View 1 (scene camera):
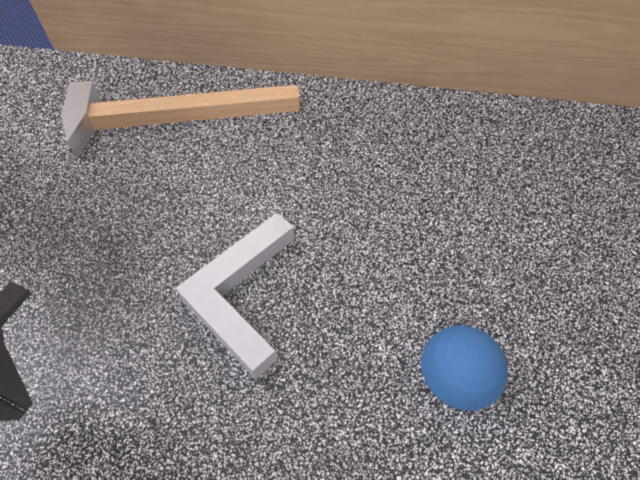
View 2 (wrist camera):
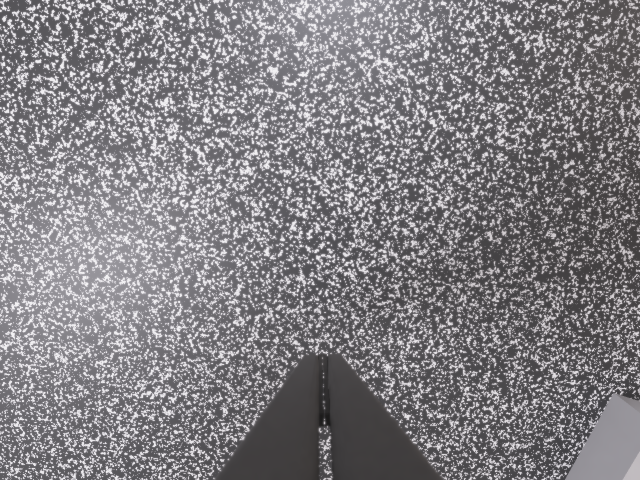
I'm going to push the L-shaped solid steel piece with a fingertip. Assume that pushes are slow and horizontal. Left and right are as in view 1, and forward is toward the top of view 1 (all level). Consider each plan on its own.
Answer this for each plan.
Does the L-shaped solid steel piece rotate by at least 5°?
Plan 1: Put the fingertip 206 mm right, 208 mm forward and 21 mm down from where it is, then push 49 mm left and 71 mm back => No.
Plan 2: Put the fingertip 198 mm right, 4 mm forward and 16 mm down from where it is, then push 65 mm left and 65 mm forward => Yes.
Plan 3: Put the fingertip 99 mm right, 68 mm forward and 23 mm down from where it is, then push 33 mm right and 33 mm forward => No.
